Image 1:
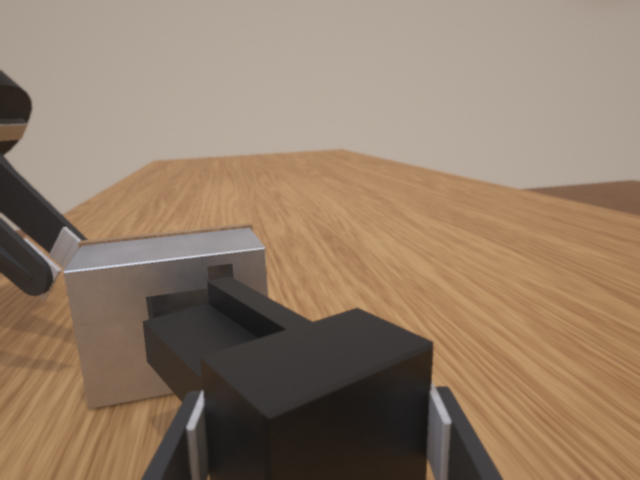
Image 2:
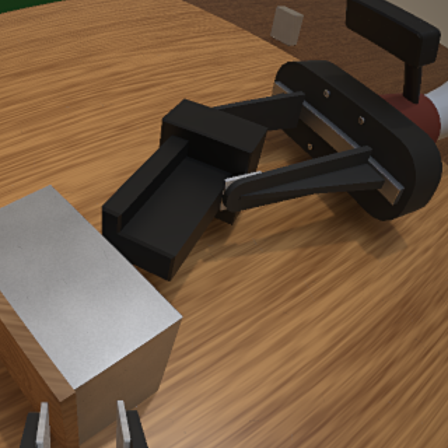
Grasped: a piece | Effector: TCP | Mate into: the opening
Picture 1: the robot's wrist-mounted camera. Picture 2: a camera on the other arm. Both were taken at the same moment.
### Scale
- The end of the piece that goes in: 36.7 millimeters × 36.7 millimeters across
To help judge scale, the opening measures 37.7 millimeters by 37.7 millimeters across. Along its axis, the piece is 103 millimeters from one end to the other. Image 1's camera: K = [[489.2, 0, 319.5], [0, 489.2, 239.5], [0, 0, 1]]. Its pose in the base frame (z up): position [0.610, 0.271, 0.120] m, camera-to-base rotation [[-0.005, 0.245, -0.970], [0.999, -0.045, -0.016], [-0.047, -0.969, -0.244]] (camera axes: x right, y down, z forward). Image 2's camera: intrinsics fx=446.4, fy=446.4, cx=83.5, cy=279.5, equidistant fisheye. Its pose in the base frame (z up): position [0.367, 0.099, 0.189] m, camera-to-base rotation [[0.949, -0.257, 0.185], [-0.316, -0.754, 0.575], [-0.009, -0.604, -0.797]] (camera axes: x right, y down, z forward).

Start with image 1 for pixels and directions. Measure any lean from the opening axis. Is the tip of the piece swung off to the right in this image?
No.
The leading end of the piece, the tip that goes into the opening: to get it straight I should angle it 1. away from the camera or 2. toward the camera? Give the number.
1
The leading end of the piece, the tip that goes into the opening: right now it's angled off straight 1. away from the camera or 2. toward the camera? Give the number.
2
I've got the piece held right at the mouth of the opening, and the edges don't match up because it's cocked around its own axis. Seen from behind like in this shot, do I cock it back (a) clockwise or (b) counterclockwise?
b
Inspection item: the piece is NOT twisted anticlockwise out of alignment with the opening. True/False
True
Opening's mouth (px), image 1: [193, 309]
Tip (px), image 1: [189, 327]
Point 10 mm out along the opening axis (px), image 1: [194, 318]
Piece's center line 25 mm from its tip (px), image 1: [216, 350]
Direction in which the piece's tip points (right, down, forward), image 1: [-0.61, -0.19, 0.77]
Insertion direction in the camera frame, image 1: [-0.29, -0.22, 0.93]
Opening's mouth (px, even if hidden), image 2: [97, 269]
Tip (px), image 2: [134, 253]
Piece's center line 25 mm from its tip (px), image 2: [160, 221]
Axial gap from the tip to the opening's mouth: 18.9 mm
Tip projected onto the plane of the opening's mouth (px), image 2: [100, 273]
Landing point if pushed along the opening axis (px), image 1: [187, 311]
